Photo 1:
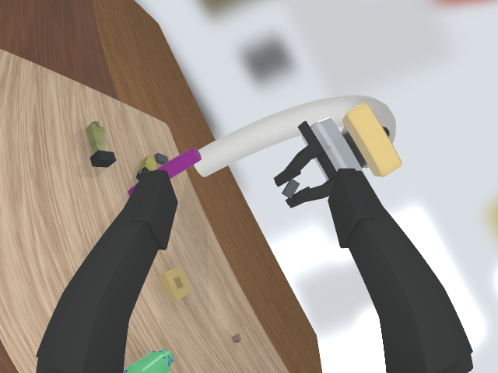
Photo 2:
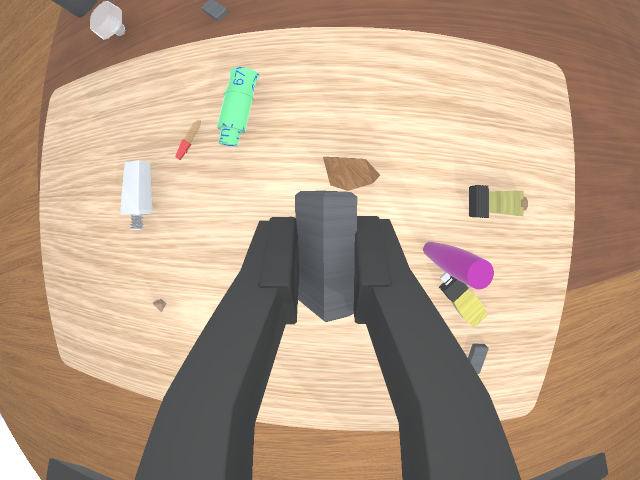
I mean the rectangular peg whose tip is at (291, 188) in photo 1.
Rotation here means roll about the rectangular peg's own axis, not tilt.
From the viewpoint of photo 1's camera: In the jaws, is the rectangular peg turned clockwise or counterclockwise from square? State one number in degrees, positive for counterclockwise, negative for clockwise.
+29
